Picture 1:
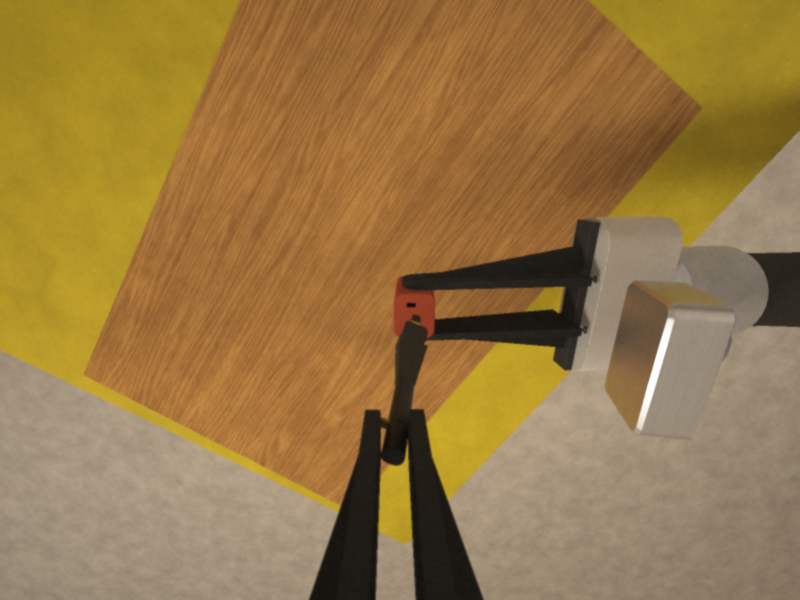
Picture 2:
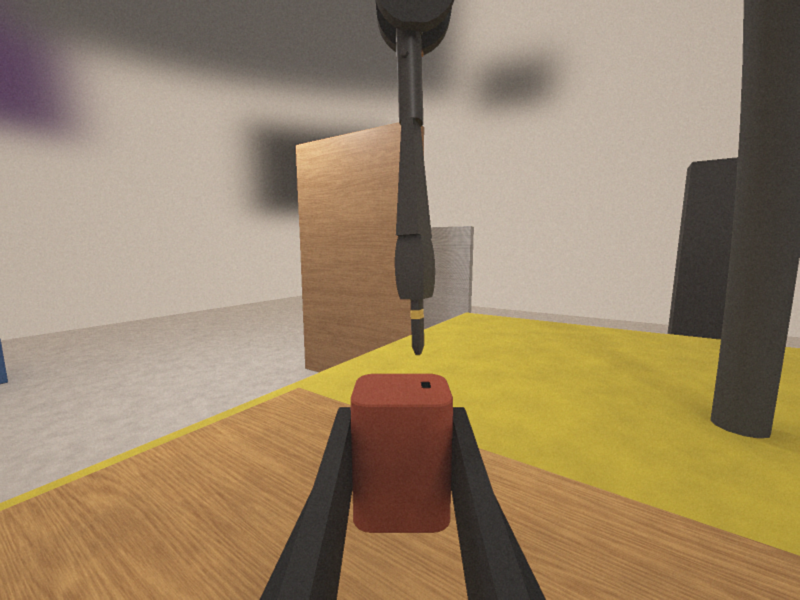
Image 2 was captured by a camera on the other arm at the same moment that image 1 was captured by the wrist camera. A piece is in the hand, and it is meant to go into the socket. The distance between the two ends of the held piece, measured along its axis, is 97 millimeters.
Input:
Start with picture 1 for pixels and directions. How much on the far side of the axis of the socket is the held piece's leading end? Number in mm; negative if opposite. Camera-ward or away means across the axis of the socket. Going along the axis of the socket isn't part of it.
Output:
2
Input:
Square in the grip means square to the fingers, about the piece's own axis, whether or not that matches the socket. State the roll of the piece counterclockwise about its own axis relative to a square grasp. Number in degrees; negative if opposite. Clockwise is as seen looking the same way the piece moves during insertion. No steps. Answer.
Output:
-20
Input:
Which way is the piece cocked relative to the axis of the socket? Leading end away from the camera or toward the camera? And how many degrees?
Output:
Toward, 2 degrees
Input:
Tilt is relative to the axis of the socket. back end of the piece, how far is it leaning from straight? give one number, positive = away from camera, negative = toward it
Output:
+2°
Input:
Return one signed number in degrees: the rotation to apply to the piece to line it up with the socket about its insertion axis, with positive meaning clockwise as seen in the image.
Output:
-20
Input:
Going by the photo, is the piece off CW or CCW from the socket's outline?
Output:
It's off 20° CW.
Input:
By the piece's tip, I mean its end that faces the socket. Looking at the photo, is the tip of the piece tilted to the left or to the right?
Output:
To the right.
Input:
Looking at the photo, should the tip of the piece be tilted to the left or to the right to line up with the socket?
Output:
To the left.
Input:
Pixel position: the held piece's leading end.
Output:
[416, 315]
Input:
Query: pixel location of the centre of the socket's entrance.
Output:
[411, 305]
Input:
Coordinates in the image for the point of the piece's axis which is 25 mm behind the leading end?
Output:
[412, 337]
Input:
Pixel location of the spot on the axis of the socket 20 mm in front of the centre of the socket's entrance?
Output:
[411, 318]
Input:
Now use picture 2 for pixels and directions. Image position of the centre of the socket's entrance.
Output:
[425, 384]
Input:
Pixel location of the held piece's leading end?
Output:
[418, 354]
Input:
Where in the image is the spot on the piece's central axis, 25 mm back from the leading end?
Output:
[415, 265]
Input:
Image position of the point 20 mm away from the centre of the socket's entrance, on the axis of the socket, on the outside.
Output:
[426, 318]
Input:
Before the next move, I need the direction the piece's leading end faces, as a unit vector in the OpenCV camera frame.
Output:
[0.03, 1.00, 0.06]
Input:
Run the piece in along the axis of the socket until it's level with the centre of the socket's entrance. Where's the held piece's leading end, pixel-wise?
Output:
[418, 388]
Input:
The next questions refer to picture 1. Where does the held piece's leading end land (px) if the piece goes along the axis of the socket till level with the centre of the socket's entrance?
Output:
[416, 309]
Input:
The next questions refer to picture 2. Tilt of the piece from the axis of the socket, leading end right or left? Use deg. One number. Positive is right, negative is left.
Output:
2
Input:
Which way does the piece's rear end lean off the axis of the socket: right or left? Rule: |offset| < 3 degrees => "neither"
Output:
neither
